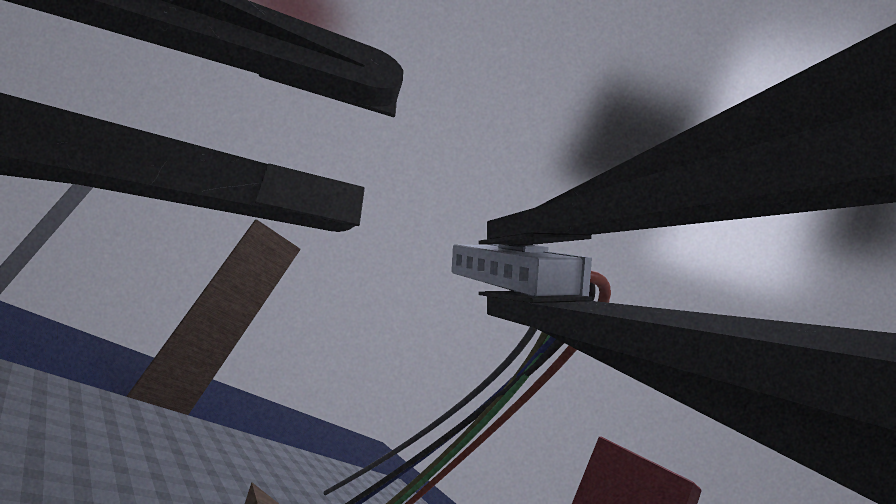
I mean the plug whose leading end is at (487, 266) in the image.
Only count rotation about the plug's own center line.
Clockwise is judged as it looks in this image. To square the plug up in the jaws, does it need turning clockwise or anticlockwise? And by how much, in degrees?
Anticlockwise, 7°

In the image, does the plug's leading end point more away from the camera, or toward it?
Toward

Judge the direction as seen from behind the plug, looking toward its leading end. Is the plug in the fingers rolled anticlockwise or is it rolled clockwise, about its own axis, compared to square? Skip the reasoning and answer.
Anticlockwise

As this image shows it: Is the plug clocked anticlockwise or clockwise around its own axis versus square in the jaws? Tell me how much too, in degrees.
Clockwise, 7°

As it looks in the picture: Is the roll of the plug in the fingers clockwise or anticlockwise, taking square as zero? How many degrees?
Clockwise, 7°
